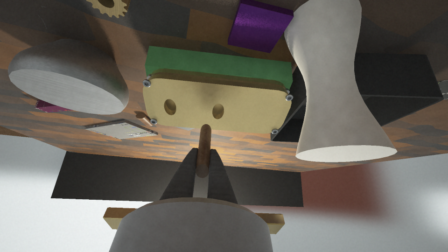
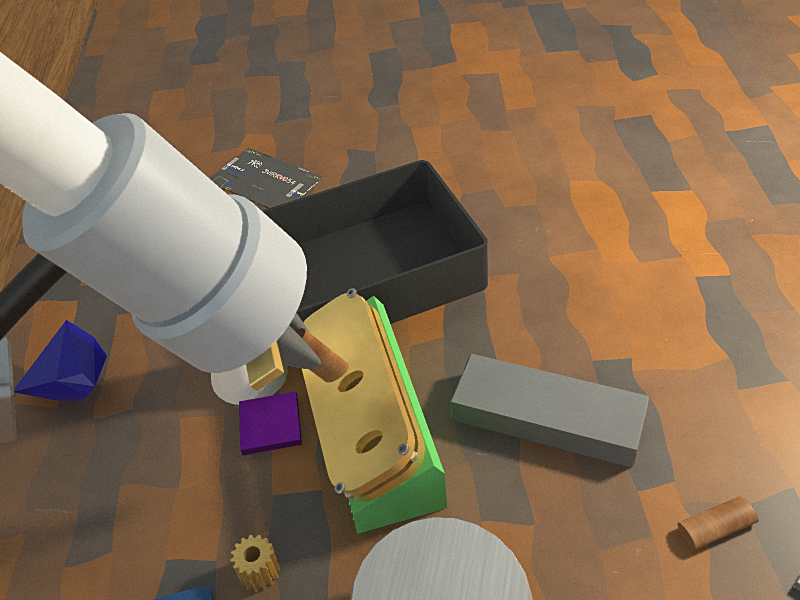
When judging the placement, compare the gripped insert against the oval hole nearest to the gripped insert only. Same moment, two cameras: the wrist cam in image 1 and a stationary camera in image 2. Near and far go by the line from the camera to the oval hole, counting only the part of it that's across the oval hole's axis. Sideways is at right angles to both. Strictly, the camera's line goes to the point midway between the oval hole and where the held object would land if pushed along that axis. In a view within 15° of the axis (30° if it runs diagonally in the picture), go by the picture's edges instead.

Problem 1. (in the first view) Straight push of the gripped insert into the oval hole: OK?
No. Move the gripped insert 10.0 mm to the right and 3.9 mm nearer to the camera. Then slide it straight in.
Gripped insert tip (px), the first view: [205, 131]
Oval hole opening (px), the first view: [218, 111]
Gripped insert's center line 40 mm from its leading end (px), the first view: [202, 171]
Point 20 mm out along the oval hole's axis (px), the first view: [217, 126]
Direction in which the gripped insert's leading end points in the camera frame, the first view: [-0.01, -0.68, 0.73]
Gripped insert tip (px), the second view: [336, 372]
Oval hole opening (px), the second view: [350, 381]
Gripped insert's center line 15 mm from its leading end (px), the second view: [320, 360]
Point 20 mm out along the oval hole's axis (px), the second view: [330, 366]
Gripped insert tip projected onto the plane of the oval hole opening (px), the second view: [360, 390]
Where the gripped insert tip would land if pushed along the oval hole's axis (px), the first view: [207, 114]
